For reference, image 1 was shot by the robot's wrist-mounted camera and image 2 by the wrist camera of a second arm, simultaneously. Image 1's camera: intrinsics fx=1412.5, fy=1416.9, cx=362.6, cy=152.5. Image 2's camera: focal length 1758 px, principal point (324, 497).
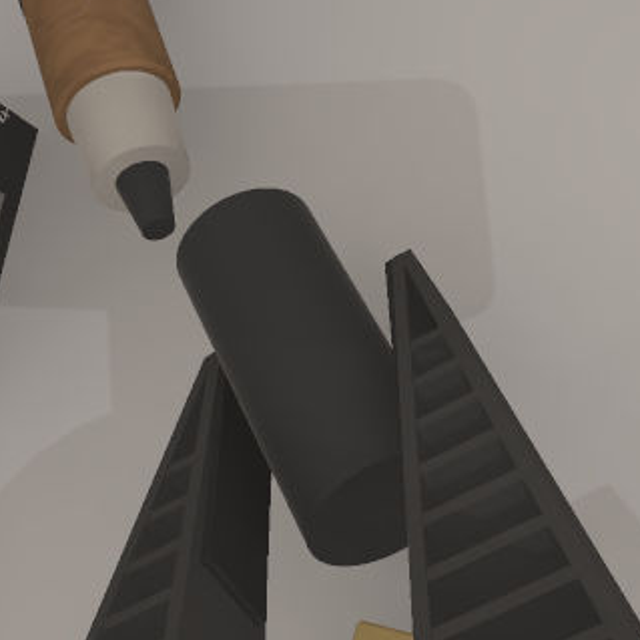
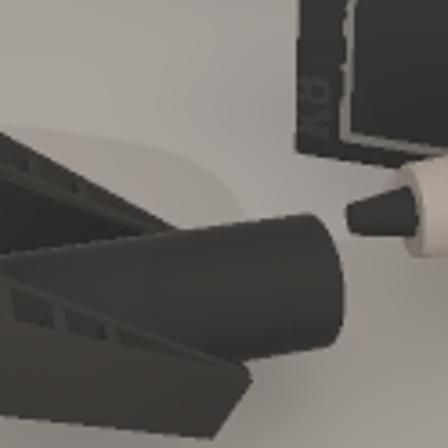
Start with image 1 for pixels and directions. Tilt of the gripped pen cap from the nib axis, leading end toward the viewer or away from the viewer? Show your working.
If it were straight, the gripped pen cap would be seen about 55° from end-on
It's seen about 48° from end-on
Its tail end leans 55 - 48 = 7° toward the viewer, so its leading end points away from the viewer
Answer: away

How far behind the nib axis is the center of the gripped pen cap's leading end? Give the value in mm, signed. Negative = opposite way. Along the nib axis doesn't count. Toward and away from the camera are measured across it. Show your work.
Image 1: leading end at (244, 242), nib at (158, 229)
Image 2: leading end at (317, 280), nib at (350, 219)
Let g be the gap along the axis, d the offset away from image 1's camera, and s the offset to the right in image 1
s ≈ 9.7 mm
In image 1 it looks 5.0 mm out along the axis: 0.8 g + 0.6 d - 0.02 s = 5.0
In image 2 it looks 7.5 mm across the axis (down is positive): 0.54 d + 0.84 s = 7.5
Solving: g = 7.4 mm, d = -1.2 mm
Answer: -1.2

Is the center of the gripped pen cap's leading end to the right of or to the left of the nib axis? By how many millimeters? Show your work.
Leading end at (244, 242), nib at (158, 229)
Gap along the axis ≈ 7.3 mm
Pushed straight on, it lands at (228, 199)
Its miss has a component of 75.8 px to the right
Scale that way ≈ 7.82 px/mm
Offset = 75.8 / 7.82 = 9.7 mm
Answer: 9.7 mm right
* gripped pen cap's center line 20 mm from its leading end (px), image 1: (304, 355)
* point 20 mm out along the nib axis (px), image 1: (200, 356)
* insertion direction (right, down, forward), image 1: [-0.34, -0.73, 0.59]
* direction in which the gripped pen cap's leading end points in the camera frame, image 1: [-0.41, -0.61, 0.68]
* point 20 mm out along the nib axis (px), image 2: (208, 238)
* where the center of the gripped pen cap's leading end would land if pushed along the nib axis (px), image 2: (369, 273)
